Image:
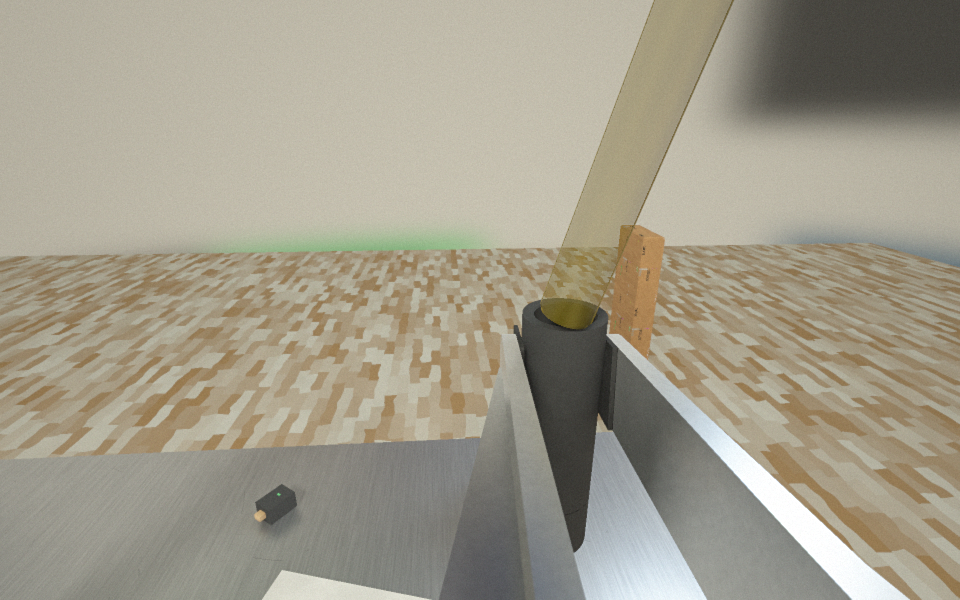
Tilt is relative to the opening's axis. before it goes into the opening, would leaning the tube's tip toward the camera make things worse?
no
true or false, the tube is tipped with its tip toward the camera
false
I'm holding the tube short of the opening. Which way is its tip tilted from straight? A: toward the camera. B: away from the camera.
B
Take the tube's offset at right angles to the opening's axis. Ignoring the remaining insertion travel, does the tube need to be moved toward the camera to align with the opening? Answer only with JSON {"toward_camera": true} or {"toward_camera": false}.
{"toward_camera": false}
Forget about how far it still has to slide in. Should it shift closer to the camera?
No
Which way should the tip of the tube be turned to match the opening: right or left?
Right
